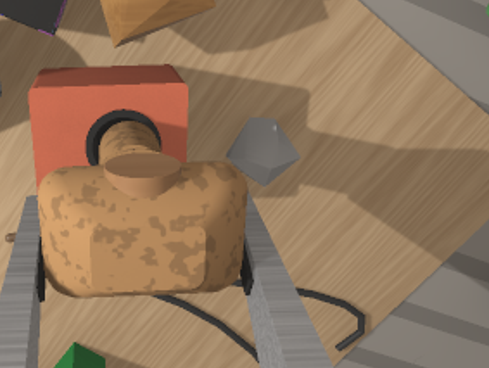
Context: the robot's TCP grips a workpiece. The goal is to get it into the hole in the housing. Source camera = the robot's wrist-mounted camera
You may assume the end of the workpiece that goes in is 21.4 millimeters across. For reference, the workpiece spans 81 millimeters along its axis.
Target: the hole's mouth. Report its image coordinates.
(123, 147)

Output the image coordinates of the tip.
(129, 149)

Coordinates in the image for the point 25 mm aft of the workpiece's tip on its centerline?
(133, 173)

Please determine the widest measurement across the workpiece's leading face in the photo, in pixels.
57

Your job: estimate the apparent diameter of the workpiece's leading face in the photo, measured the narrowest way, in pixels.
54

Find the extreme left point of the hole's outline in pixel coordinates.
(94, 152)

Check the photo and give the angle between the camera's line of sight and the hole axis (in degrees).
18

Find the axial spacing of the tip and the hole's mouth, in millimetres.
3.8

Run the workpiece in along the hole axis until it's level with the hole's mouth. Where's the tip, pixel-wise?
(128, 146)
